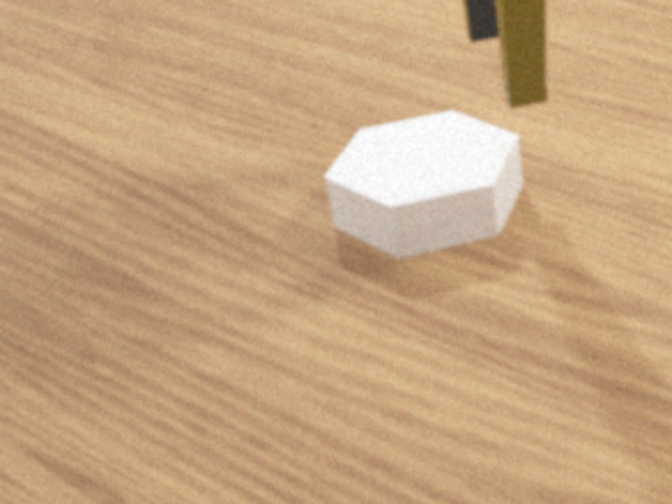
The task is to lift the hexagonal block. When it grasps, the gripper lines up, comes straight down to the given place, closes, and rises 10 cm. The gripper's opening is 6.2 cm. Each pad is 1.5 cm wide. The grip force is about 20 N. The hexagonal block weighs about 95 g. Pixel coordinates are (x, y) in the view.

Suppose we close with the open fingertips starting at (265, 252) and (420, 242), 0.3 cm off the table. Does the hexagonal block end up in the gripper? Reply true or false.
false
